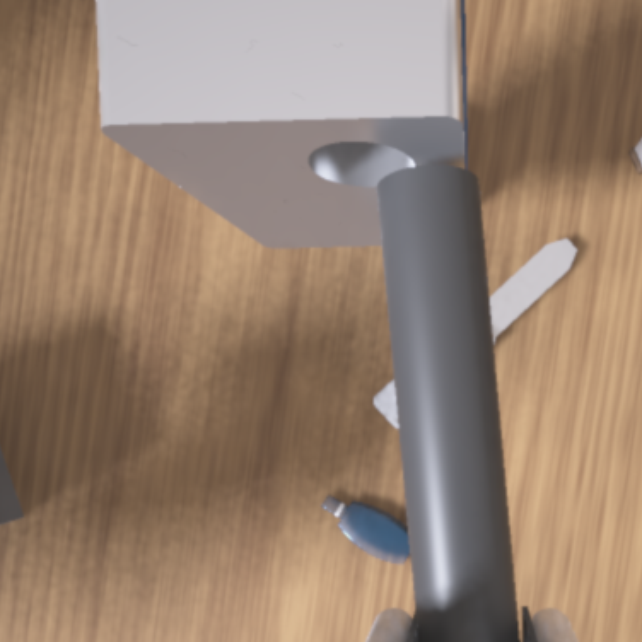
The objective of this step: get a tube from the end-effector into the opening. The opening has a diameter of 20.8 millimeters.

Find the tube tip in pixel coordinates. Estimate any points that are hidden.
(428, 187)
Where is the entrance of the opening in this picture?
(362, 166)
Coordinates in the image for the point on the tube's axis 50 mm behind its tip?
(451, 436)
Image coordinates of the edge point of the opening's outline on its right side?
(414, 167)
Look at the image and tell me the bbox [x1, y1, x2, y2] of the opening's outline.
[308, 141, 414, 186]
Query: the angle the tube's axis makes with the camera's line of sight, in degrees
68.3°
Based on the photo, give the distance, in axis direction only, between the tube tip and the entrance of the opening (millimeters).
4 mm
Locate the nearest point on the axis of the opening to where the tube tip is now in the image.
(363, 188)
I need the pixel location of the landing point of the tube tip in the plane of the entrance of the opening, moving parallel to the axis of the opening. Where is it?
(427, 165)
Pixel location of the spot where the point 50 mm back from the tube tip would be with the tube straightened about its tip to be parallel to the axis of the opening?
(435, 437)
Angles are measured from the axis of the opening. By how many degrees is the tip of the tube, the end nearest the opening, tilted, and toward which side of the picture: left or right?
3.6° to the left
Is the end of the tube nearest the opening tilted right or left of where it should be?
left
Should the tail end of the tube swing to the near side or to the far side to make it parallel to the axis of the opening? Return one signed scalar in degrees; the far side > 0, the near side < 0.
0.7
